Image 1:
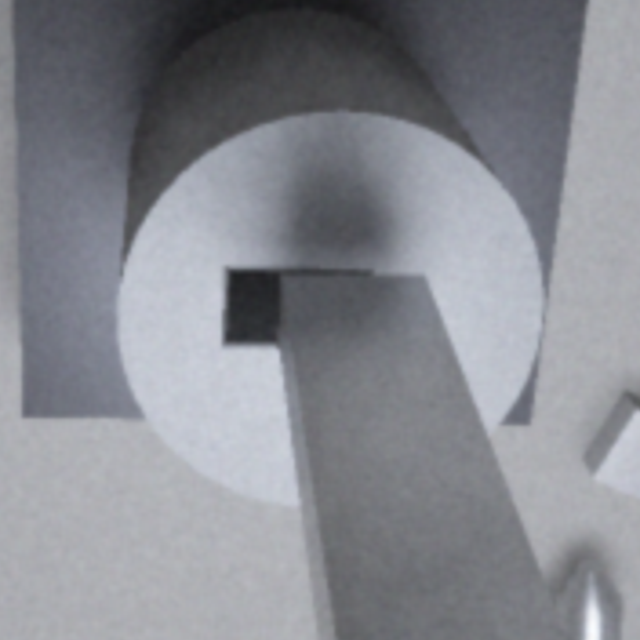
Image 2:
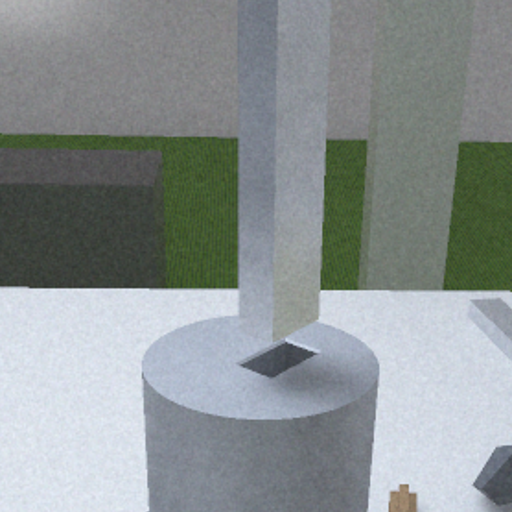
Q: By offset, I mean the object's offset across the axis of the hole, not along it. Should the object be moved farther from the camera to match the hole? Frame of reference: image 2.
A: Yes

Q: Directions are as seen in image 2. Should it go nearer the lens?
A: No

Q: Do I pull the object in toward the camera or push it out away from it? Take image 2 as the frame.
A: Push it out away from the camera, 7.1 mm.
